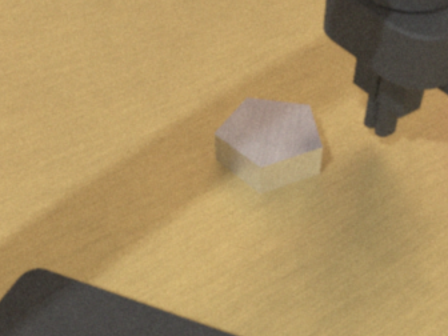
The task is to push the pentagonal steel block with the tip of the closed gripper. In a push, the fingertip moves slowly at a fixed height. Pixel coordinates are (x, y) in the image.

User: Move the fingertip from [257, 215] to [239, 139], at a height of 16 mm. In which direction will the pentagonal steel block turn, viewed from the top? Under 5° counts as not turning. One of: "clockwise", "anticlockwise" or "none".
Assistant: clockwise
